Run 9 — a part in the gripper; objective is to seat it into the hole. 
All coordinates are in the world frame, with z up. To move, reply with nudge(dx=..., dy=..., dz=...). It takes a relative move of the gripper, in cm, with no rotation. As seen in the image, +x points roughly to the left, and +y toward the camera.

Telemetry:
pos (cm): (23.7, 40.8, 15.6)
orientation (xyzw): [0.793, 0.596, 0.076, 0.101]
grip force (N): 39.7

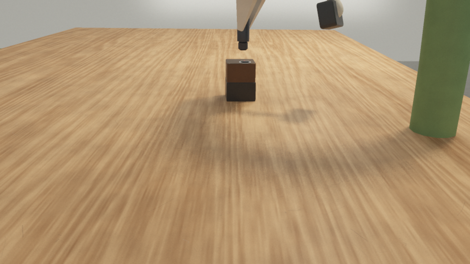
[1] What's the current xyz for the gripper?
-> (23.7, 40.8, 15.6)
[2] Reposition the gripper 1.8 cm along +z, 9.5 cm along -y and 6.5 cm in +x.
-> nudge(dx=6.5, dy=-9.5, dz=1.8)
